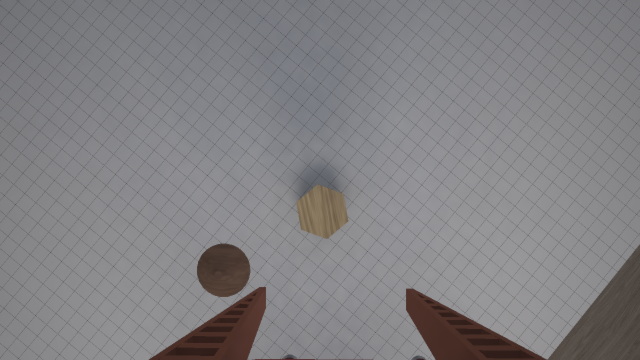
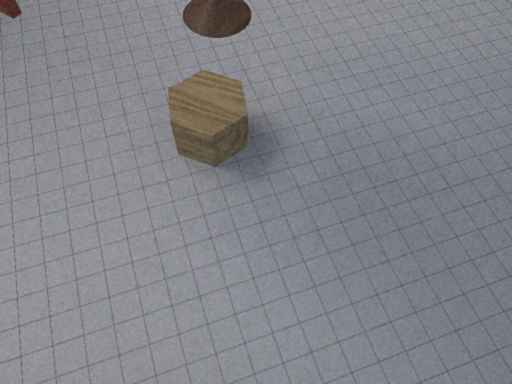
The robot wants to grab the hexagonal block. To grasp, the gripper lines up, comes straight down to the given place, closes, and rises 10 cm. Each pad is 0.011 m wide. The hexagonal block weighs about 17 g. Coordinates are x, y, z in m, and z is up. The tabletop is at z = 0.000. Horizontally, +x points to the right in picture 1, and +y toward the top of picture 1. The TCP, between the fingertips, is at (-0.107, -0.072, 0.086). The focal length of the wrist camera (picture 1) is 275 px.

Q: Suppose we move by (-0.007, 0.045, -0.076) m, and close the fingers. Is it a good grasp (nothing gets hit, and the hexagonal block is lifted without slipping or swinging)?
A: Yes

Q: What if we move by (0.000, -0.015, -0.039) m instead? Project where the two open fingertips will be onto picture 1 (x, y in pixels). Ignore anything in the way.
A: (277, 296) and (387, 297)

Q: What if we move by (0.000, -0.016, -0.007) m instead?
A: (268, 322) and (402, 323)

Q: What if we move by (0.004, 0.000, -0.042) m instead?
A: (284, 271) and (392, 273)

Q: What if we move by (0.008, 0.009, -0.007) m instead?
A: (282, 276) and (416, 278)

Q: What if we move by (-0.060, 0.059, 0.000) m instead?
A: (151, 185) and (292, 187)

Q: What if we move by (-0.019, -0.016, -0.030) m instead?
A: (245, 303) and (361, 304)

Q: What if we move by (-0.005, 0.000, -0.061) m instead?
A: (275, 263) and (374, 264)
